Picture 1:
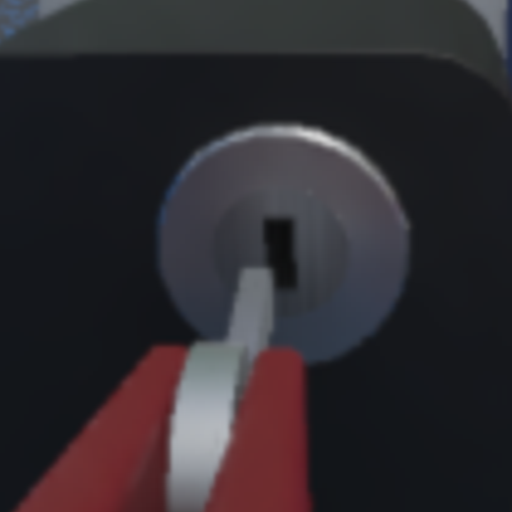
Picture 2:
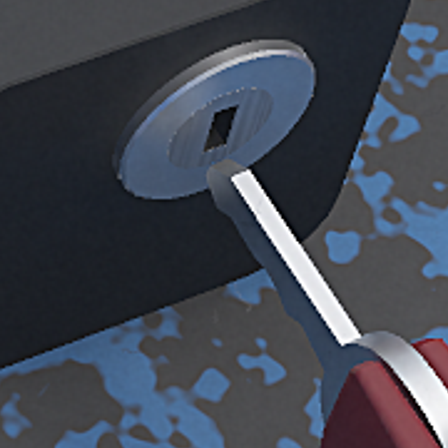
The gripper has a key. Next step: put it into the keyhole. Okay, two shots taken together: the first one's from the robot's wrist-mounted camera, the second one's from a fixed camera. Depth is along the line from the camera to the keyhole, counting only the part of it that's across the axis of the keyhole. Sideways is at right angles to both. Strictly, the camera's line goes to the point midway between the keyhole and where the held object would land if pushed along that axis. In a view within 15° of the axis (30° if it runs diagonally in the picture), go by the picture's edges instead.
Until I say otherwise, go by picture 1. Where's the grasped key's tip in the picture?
(260, 288)
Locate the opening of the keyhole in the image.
(280, 253)
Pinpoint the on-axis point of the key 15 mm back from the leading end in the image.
(245, 370)
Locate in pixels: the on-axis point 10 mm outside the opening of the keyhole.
(267, 292)
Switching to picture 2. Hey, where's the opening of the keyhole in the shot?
(220, 128)
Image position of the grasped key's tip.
(217, 166)
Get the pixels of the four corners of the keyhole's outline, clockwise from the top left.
(214, 112), (238, 103), (225, 144), (202, 152)
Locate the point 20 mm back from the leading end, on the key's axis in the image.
(322, 325)
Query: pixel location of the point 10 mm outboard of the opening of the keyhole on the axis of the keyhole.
(270, 202)
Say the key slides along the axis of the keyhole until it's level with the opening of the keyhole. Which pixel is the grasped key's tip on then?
(203, 146)
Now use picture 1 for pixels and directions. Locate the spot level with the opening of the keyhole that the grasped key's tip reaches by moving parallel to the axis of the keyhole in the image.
(264, 276)
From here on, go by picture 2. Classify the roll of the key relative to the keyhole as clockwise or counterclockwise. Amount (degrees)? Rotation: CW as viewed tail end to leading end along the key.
0 degrees
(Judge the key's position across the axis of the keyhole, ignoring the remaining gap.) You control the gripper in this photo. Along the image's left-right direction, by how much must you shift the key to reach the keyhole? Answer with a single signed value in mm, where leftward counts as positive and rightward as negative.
-2.5 mm
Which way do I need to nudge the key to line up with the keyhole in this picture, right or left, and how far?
Right, 2.5 mm
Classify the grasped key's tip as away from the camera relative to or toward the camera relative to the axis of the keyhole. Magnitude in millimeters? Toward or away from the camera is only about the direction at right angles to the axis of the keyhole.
Away, 1.3 mm
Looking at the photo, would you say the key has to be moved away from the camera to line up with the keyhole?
No
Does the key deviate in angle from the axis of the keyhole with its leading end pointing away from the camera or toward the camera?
Toward
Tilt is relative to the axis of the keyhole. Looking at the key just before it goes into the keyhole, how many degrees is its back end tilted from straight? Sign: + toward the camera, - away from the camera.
-5°
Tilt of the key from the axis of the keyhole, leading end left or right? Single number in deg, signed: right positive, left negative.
0
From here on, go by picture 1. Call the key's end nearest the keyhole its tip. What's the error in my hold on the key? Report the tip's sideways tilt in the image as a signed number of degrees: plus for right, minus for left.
-4°
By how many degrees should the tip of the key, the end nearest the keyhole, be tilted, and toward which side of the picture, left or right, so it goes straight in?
4° to the right
